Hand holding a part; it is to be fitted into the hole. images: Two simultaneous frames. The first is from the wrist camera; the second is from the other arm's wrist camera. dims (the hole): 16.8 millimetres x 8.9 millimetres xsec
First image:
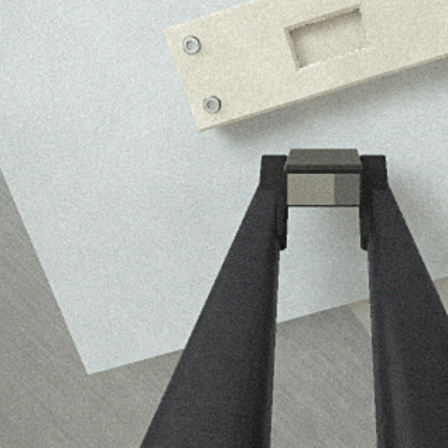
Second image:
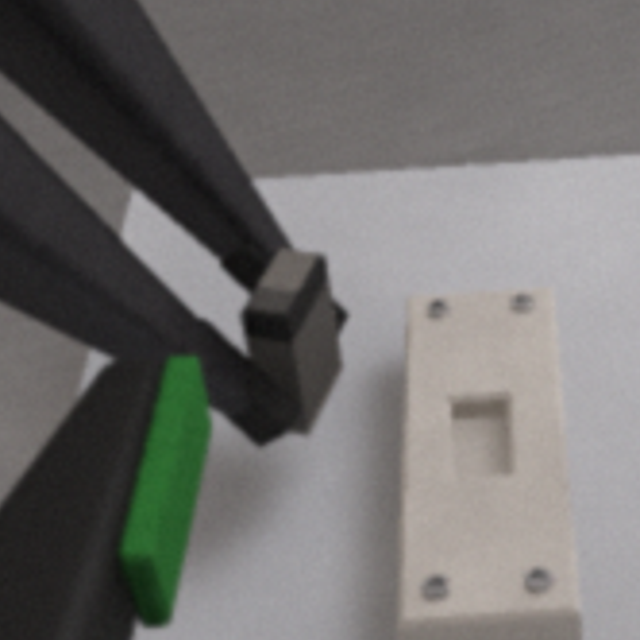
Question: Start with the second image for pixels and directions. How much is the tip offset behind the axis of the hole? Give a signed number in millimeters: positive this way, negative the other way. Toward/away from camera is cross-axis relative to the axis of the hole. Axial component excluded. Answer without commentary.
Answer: +12.9
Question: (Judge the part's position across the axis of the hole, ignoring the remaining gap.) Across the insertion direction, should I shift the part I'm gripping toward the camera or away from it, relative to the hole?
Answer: I should shift it toward the camera.
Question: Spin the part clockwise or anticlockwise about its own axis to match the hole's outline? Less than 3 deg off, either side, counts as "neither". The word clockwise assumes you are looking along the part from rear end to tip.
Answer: anticlockwise
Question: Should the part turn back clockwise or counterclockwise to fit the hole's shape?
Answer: counterclockwise
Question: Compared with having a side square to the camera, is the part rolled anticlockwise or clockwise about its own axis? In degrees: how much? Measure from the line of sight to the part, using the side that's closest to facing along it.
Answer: clockwise, 28 deg
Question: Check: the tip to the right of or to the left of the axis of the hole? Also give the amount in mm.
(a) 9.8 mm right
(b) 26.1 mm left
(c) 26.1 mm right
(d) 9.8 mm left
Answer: b
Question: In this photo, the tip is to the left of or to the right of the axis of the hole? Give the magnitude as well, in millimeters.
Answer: left, 26.1 mm
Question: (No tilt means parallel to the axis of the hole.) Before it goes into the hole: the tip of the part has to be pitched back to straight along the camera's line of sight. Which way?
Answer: Toward the lens
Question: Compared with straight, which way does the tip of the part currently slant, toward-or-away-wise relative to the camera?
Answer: Away from the camera
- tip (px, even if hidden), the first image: (323, 163)
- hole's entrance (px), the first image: (329, 38)
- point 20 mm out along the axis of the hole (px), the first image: (327, 38)
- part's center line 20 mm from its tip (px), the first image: (323, 183)
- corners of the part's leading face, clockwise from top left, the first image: (293, 150), (353, 150), (353, 176), (293, 176)
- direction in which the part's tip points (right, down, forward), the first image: [0.00, -0.19, 0.98]
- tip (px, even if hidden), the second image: (304, 401)
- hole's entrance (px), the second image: (479, 434)
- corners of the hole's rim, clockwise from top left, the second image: (449, 399), (506, 395), (509, 470), (450, 475)
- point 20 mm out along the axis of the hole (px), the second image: (469, 333)
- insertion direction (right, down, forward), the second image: [0.03, 0.82, 0.58]
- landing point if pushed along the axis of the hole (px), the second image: (304, 403)
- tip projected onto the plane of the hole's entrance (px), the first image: (323, 163)
